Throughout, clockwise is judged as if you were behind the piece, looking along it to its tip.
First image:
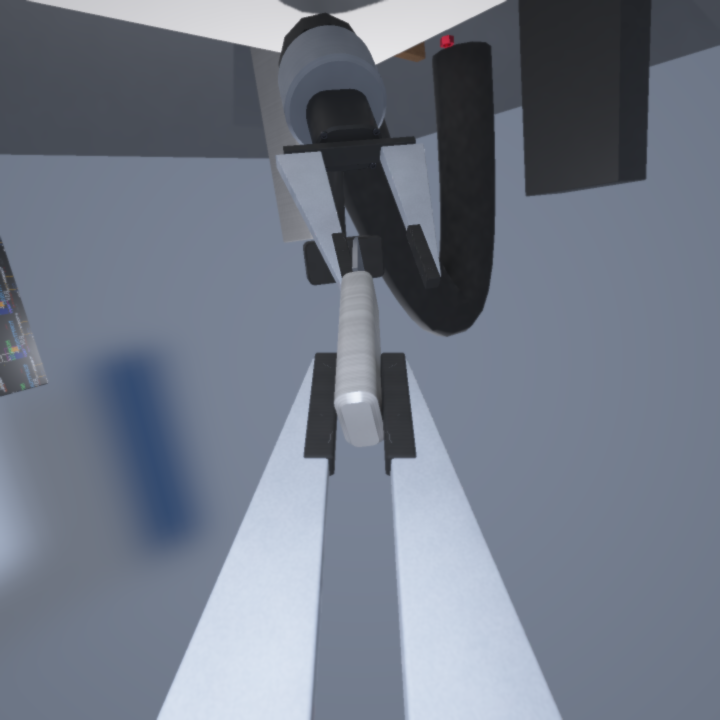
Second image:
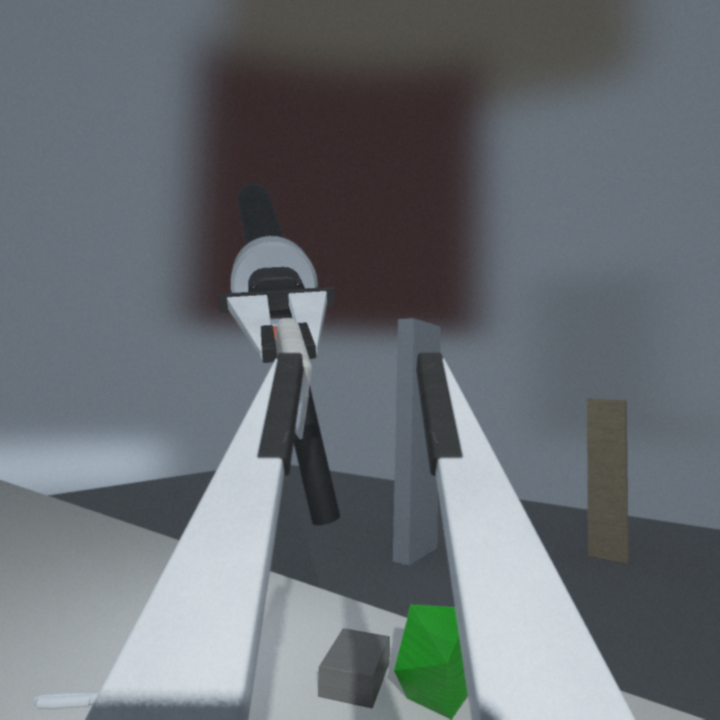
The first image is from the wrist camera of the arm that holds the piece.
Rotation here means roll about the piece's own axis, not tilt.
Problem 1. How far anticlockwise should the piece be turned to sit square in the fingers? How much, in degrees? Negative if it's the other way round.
-11

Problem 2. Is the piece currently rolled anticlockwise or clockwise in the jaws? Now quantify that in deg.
11° anticlockwise
